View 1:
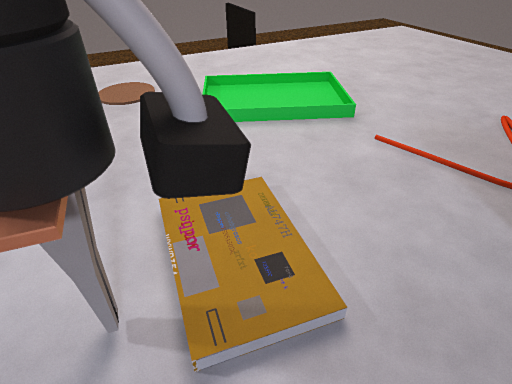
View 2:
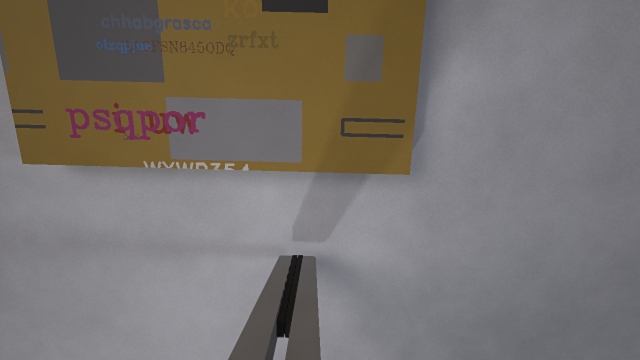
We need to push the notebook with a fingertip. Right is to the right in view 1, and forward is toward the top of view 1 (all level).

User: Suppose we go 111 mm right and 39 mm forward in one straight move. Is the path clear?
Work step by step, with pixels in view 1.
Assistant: Path of the gripper's tip: (114, 321) to (286, 271)
Height above the table: 7 mm to 7 mm
After 39 mm, a finger hits the notebook at (179, 301).
Answer: No.
